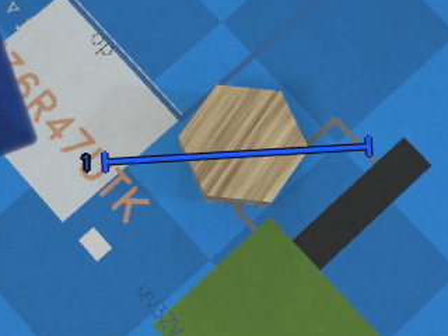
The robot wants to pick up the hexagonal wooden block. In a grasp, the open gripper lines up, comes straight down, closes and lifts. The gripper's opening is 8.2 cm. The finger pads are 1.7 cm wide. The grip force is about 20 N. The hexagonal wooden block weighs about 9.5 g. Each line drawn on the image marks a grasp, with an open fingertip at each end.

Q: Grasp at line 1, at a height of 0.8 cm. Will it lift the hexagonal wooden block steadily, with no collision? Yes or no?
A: Yes
